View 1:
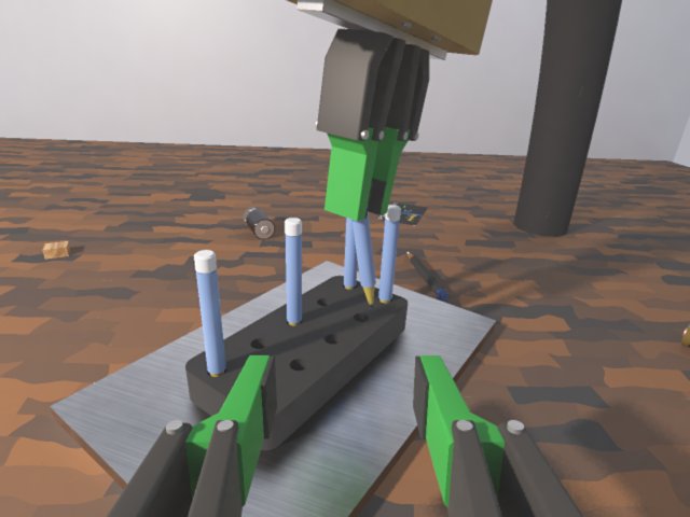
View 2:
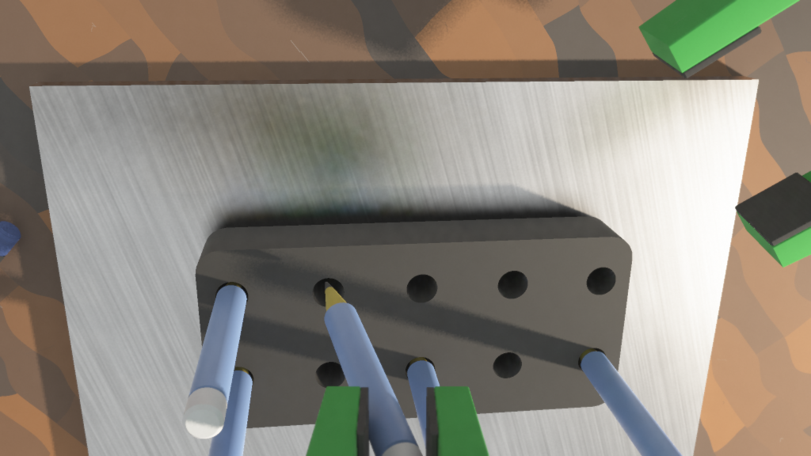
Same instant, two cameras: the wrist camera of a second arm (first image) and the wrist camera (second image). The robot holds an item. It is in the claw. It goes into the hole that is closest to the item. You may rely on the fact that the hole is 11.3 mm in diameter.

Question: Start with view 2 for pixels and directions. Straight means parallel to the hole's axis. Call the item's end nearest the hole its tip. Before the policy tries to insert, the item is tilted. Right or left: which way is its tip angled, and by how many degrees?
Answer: Left, 9.7 degrees
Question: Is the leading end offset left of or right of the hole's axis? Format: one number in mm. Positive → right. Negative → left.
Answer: -0.5
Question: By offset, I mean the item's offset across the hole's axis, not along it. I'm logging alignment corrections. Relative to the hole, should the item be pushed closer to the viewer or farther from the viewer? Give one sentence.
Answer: It should be pushed farther from the viewer.
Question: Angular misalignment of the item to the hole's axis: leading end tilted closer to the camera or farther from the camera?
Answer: closer
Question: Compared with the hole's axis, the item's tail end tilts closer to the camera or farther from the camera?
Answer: farther
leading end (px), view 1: x=371, y=309
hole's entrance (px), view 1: x=361, y=317
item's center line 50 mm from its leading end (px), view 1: x=363, y=247
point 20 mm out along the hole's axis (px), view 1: x=362, y=293
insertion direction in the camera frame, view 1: [-0.04, 0.91, 0.42]
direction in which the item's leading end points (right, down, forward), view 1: [0.13, 0.86, 0.49]
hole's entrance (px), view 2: x=328, y=292
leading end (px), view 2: x=326, y=283
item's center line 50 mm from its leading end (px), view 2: x=362, y=369
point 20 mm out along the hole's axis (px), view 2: x=330, y=318
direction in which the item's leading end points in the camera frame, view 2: [-0.28, -0.40, 0.87]
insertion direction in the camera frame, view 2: [-0.12, -0.33, 0.94]
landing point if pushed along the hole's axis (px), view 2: x=325, y=272
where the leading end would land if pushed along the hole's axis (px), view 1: x=371, y=321
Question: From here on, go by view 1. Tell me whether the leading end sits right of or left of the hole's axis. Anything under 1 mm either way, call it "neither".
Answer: right
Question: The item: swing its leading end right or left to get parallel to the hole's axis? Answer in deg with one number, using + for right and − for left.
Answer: -9.5
